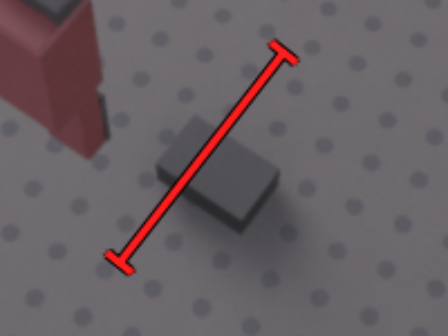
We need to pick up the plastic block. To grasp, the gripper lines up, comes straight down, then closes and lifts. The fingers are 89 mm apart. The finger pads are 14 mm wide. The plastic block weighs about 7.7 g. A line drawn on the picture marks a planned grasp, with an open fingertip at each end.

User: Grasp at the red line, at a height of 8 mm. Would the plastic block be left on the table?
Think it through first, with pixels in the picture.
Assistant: Open fingertips: (119, 262) and (283, 52)
Way in: clear.
The fingers overlap it by 5 mm from their tips.
Width at the pads: 20 mm
Once gripped, the pads press on it head-on.
Weight: about 7.7 g
Center of mass: (217, 174), 7 mm horizontally from the middle of where it's gripped
The pads can hold that.
Answer: No.
